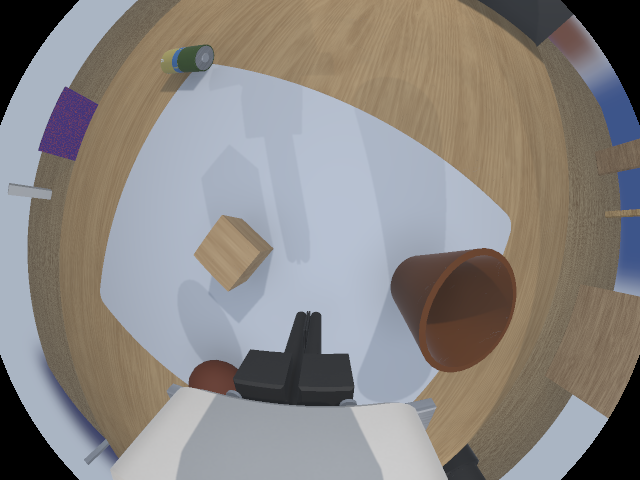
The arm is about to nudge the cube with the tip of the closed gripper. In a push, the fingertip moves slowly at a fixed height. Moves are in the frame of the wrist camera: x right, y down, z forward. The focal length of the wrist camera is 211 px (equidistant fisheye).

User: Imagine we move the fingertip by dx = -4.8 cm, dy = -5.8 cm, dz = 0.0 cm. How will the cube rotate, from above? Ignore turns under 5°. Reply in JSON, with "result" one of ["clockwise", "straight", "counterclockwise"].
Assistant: {"result": "counterclockwise"}

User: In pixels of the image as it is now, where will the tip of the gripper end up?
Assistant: (235, 238)

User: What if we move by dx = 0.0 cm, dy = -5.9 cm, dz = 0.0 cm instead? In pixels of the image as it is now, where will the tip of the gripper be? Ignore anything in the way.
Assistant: (308, 236)

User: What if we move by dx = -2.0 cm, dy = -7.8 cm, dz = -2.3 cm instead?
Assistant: (269, 200)

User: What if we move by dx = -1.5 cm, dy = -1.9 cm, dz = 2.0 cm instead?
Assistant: (290, 291)

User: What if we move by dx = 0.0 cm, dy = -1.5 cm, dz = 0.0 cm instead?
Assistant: (308, 305)

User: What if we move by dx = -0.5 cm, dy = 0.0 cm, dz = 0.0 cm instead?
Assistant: (301, 326)

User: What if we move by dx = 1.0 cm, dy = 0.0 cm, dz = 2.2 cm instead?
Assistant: (323, 314)
